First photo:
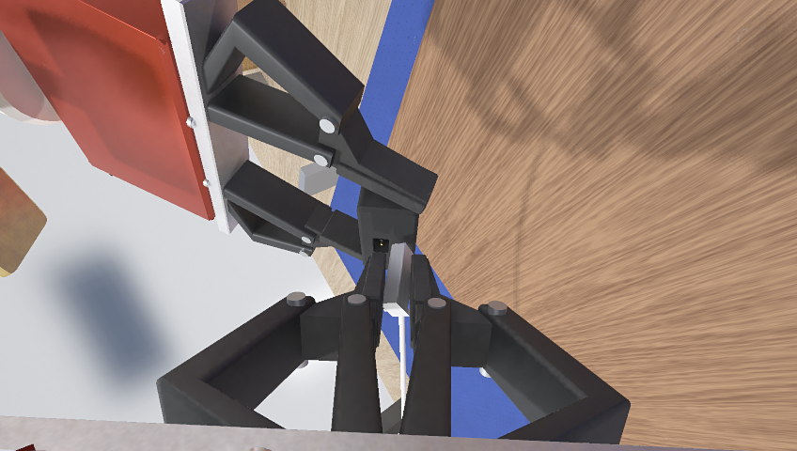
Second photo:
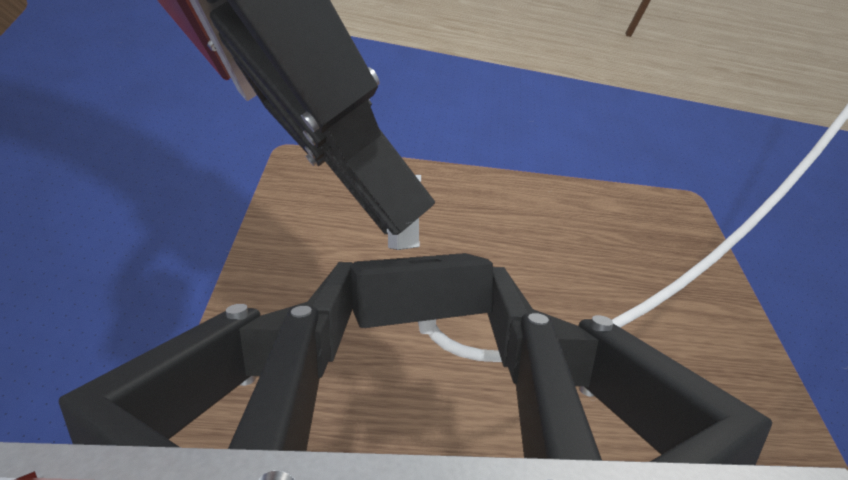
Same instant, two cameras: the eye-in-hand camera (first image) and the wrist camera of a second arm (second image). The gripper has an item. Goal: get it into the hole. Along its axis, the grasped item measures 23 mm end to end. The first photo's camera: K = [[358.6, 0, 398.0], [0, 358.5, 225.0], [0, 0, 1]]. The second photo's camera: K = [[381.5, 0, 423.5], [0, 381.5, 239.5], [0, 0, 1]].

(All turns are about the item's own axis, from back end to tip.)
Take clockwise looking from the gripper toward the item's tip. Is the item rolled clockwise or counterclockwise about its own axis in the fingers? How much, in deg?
Counterclockwise, 25 degrees

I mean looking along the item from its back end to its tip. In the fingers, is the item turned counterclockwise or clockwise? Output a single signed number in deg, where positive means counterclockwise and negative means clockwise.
+25
